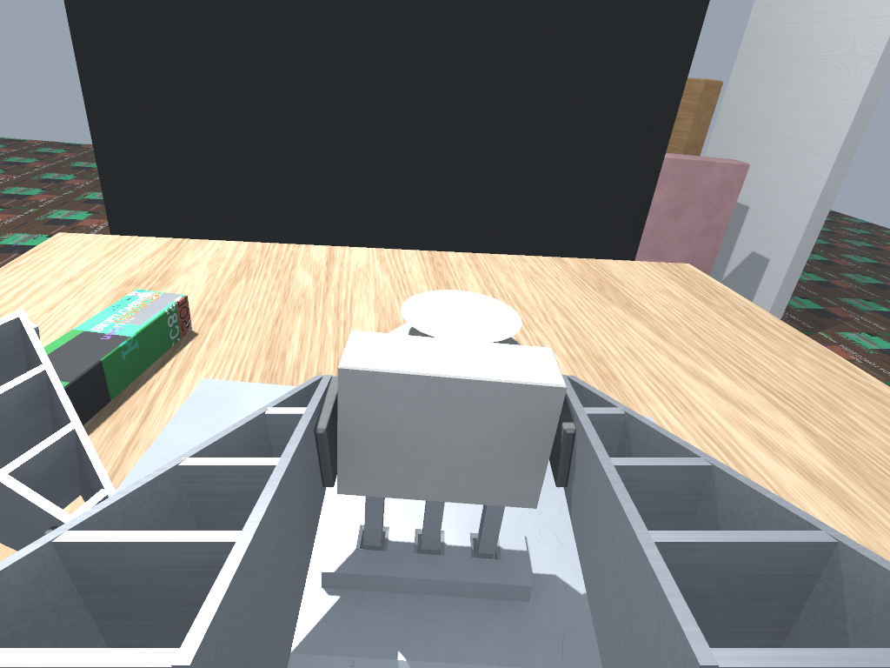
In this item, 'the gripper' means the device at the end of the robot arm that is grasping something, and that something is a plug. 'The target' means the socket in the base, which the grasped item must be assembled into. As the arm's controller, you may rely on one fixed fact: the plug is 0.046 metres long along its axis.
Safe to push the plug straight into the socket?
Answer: Yes. It's lined up and straight, so push it straight in.
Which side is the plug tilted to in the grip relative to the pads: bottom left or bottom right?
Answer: Left
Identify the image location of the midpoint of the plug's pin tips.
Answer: x=429, y=542
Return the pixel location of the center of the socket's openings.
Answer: x=429, y=541
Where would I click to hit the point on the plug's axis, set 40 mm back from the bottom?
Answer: x=449, y=384
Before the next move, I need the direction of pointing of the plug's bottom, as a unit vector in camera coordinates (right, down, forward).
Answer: [-0.10, 0.88, 0.46]
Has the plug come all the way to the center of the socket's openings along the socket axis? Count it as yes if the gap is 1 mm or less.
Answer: Yes
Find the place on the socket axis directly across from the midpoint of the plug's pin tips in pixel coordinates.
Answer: x=429, y=541
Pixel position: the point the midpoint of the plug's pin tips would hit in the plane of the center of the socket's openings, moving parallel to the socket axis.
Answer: x=429, y=543
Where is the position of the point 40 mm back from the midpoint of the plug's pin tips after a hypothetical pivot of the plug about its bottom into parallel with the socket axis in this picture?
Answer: x=450, y=384
